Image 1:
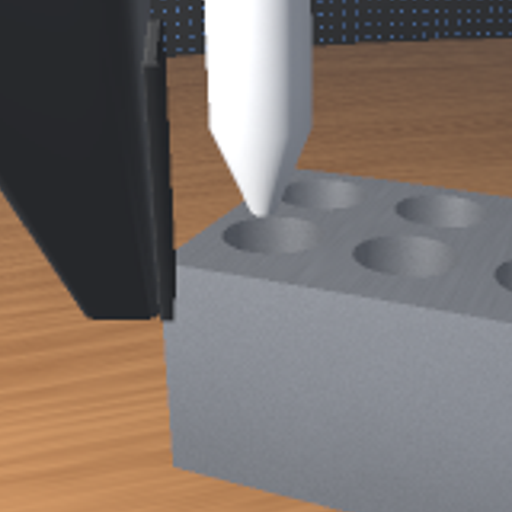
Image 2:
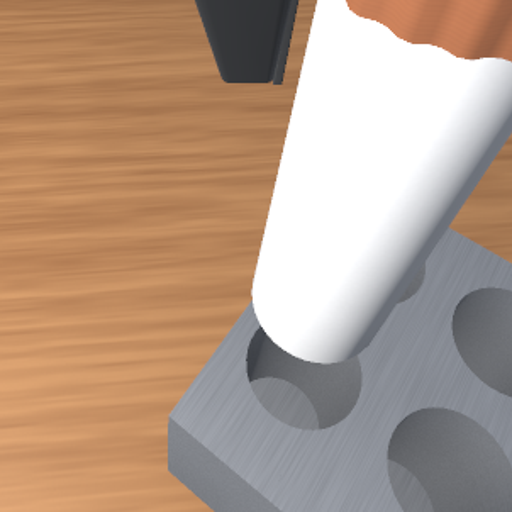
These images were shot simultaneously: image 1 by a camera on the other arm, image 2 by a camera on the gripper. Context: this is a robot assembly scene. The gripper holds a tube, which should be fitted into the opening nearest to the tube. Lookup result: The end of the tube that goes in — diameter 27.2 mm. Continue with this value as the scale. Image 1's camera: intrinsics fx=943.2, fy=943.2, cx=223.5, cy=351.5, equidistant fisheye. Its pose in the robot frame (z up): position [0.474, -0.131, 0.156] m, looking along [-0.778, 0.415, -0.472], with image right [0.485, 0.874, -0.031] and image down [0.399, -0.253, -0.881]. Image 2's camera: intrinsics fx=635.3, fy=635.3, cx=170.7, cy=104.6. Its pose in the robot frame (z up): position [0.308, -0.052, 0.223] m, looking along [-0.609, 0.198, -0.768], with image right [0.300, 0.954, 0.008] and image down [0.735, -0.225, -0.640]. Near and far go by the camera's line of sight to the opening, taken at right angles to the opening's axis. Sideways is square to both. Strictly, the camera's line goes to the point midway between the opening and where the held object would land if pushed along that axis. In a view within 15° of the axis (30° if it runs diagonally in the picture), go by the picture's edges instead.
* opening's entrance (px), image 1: (273, 234)
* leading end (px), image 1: (263, 211)
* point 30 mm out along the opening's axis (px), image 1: (272, 127)
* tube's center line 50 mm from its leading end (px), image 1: (258, 30)
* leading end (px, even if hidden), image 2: (298, 339)
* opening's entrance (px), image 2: (303, 367)
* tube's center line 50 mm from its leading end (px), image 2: (340, 240)
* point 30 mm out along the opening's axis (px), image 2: (328, 320)
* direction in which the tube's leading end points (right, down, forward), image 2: [0.00, 0.64, 0.77]
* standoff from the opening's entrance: 5 mm
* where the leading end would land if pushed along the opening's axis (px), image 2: (295, 346)
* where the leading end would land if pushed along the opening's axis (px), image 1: (263, 228)

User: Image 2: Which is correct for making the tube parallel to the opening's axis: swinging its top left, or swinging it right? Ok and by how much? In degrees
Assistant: right, 0.5 degrees

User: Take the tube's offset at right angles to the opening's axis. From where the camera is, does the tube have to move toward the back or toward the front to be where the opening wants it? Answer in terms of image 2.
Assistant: front

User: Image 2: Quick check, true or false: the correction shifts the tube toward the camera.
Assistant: True
